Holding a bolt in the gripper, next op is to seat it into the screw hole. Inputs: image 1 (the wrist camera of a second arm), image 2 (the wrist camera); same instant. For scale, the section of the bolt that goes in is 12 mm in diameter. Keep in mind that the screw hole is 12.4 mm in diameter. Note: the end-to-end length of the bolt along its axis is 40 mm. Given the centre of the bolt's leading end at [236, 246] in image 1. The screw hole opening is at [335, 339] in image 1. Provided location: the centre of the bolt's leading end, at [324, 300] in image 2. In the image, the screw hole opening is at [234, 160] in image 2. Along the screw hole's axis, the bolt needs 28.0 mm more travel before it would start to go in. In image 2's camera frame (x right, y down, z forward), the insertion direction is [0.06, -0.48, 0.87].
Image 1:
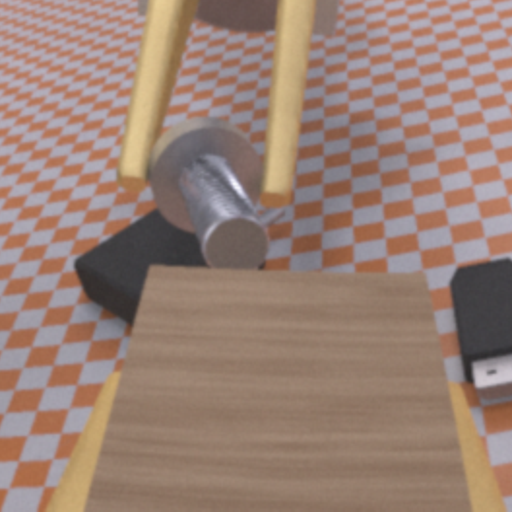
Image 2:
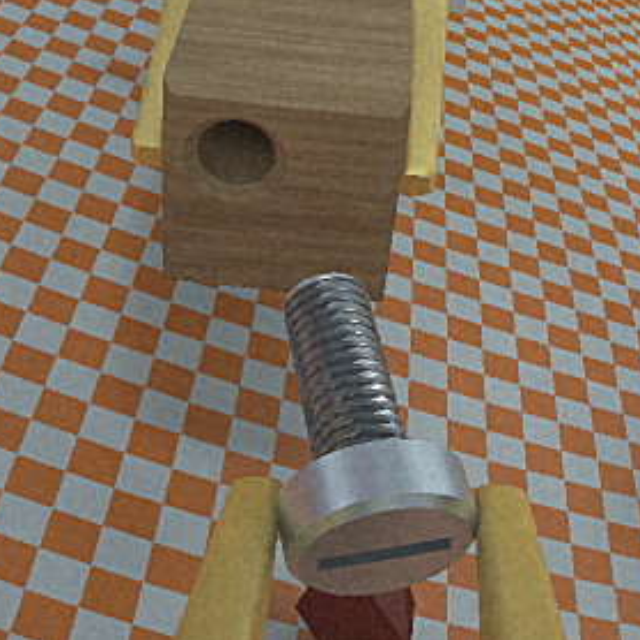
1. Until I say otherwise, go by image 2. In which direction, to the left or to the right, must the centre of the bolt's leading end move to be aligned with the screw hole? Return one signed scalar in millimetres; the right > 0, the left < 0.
-16

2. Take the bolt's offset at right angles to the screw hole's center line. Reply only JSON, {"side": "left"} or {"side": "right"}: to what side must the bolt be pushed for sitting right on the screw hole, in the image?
{"side": "left"}

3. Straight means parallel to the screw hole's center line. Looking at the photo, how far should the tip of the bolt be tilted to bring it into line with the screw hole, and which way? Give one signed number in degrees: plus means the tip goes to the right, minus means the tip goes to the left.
15°

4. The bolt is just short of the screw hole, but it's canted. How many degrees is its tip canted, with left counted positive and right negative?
+15°

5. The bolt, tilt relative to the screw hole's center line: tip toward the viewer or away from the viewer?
Toward
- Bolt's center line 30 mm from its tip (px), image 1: [209, 183]
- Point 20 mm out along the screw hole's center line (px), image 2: [216, 243]
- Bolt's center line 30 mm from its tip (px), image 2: [368, 485]
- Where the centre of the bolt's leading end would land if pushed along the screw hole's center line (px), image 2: [336, 177]
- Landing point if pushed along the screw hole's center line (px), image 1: [224, 343]

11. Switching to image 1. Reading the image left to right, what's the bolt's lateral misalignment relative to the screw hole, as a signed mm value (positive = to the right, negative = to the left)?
-16 mm

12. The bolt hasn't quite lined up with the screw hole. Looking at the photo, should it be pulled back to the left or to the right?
It should be pulled back to the right.

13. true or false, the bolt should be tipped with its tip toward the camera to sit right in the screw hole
false

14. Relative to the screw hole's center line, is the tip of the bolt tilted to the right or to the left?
Right

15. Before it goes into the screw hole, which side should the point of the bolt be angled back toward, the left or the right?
It should be angled back toward the left.
